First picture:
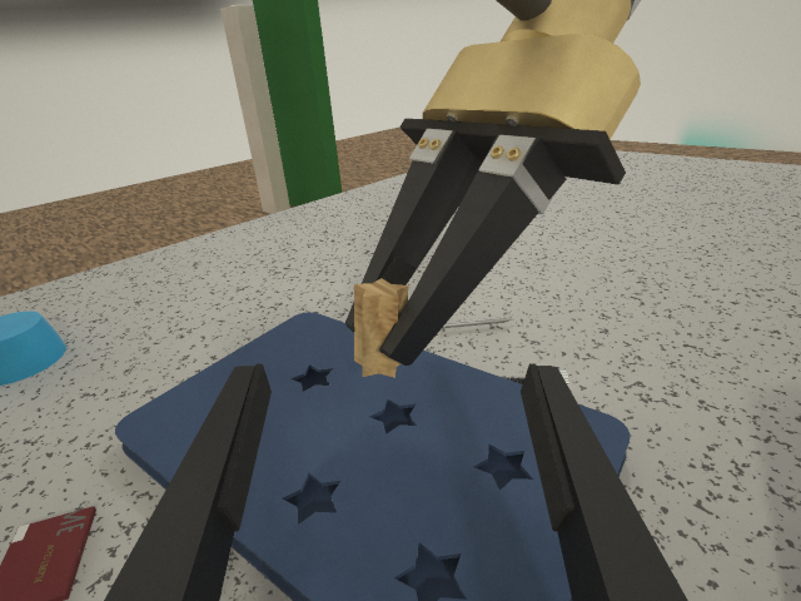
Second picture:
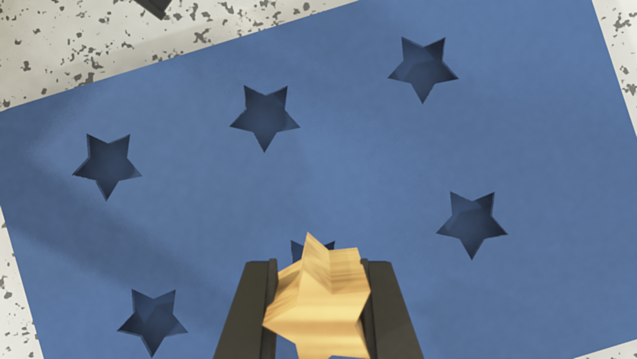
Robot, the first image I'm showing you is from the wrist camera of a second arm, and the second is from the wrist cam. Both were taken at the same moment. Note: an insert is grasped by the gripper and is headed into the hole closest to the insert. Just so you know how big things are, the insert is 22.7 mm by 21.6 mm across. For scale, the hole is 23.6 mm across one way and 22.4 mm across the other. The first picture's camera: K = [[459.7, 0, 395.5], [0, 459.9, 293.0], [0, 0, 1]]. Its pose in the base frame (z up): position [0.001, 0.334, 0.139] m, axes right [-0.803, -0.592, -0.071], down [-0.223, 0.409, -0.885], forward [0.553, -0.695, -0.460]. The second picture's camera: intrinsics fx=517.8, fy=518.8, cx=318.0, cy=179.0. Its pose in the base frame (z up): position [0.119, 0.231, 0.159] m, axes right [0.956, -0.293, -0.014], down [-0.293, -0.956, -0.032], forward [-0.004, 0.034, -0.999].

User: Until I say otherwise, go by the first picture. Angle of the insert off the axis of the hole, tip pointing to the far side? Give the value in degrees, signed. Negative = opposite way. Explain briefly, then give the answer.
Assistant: Tip at x=379, y=365
30 mm back along its center line: x=380, y=302
If it were straight, that would be at x=373, y=305
The difference has a component of 2.9 px to the far side
At about 1.16 px/mm, that's 2.9 / 1.16 = 2.5 mm
Its rear end leans asin(2.5 / 30) = 5° that way, so its tip points to the near side
=> -5

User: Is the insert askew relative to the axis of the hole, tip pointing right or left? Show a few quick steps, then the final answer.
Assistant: Tip at x=379, y=365
30 mm back along its center line: x=380, y=302
If it were straight, that would be at x=373, y=305
The difference has a component of 8.0 px right
At about 2.44 px/mm, that's 8.0 / 2.44 = 3.3 mm
Its rear end leans asin(3.3 / 30) = 6° that way, so its tip points left
=> left

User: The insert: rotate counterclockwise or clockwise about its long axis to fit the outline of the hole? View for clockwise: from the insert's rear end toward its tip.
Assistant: counterclockwise
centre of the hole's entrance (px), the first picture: x=395, y=415
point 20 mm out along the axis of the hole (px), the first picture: x=391, y=381
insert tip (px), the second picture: x=321, y=273
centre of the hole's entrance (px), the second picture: x=312, y=271
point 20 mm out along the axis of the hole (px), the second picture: x=310, y=281
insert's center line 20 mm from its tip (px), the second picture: x=321, y=297
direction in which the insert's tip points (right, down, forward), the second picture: [0.00, -0.11, 0.99]
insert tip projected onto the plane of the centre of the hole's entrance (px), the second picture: x=321, y=260
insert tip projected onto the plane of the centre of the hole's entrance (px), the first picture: x=384, y=415
